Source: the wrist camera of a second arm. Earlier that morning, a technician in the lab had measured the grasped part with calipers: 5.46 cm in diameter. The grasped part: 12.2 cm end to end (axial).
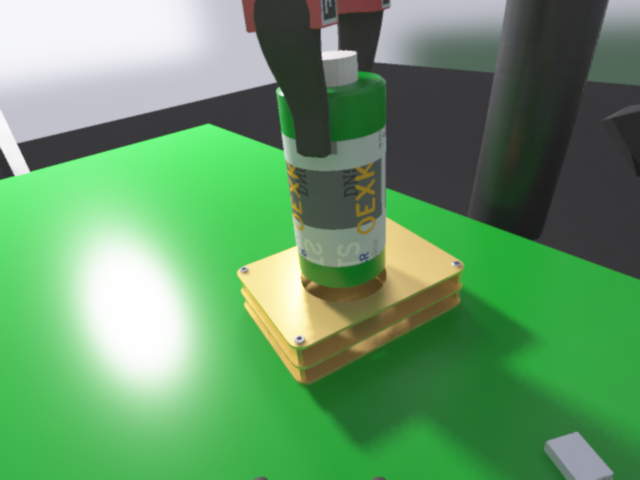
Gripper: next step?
It's lined up and straight, so push it straight in.
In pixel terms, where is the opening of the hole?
(343, 274)
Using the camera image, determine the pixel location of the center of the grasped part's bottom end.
(342, 263)
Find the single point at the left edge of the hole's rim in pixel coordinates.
(300, 276)
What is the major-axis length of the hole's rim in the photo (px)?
87 px
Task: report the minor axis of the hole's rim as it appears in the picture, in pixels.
51 px
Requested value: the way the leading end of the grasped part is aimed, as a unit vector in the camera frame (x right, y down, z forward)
[0.08, 0.85, 0.52]
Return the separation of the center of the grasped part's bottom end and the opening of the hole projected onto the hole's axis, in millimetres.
8.5 mm
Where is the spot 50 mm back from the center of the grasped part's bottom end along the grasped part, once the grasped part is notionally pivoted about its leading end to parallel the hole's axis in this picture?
(337, 191)
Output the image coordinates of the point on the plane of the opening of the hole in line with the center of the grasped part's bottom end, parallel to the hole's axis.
(343, 274)
